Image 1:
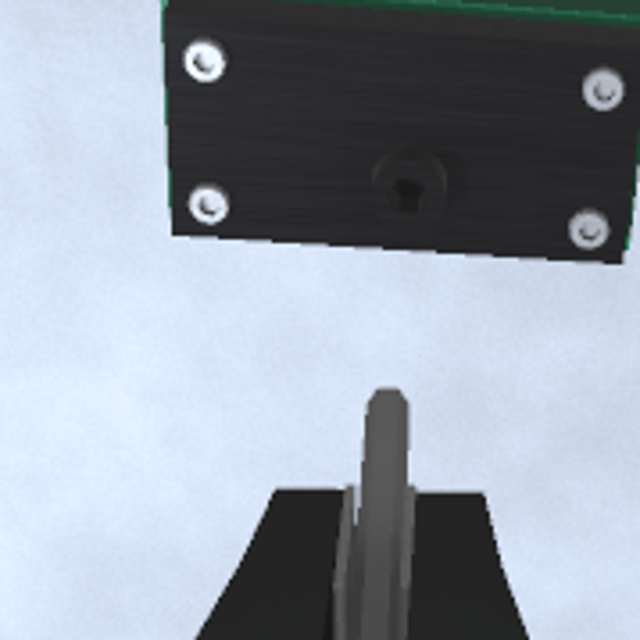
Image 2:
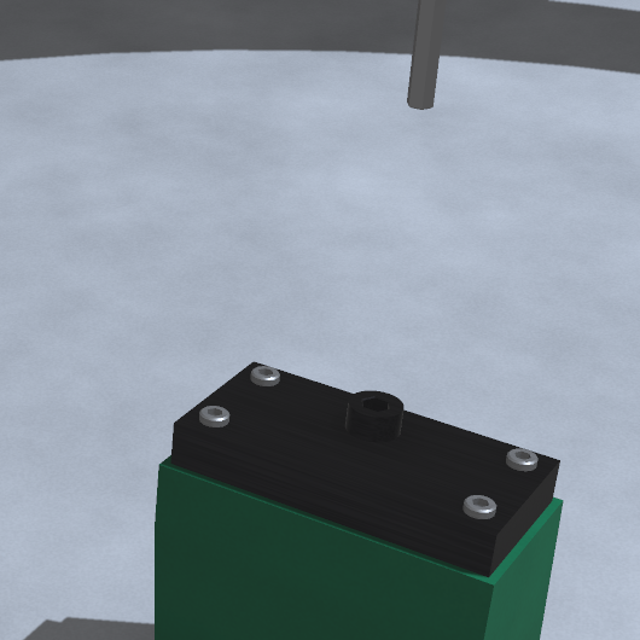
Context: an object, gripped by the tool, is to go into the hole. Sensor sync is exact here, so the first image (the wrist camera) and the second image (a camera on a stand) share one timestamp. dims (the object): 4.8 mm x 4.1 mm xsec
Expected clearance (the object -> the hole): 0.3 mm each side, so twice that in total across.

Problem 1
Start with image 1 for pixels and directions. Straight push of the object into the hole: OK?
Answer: No. Twist the object 2.1° clockwise, as seen from its rear end. Then slide it straight in.
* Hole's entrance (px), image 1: (408, 197)
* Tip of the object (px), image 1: (388, 403)
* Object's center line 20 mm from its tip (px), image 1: (383, 498)
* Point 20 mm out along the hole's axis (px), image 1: (403, 259)
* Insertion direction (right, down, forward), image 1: [-0.03, -0.59, 0.81]
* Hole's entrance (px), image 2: (376, 403)
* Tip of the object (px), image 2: (419, 105)
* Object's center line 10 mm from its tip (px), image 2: (426, 47)
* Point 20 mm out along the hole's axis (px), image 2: (389, 306)
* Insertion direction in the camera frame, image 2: [-0.05, 0.86, 0.51]
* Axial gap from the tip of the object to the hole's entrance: 57.5 mm
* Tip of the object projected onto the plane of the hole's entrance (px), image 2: (377, 404)
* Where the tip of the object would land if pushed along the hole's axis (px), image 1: (406, 197)
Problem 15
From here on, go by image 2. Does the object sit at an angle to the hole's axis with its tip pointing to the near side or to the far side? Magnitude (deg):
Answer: 0.5° to the far side
